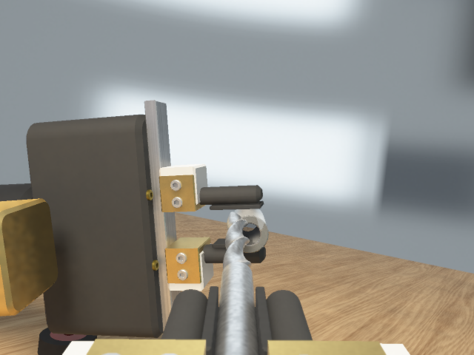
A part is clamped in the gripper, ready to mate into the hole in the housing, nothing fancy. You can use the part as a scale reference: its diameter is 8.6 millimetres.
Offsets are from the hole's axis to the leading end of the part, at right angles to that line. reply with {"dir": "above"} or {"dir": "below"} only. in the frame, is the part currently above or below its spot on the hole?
{"dir": "above"}
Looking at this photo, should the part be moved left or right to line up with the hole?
It should be moved right.
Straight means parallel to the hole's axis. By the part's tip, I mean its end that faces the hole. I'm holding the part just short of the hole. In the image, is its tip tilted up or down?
Up
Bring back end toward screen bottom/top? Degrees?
Toward screen top, 4°
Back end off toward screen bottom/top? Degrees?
Toward screen bottom, 4°
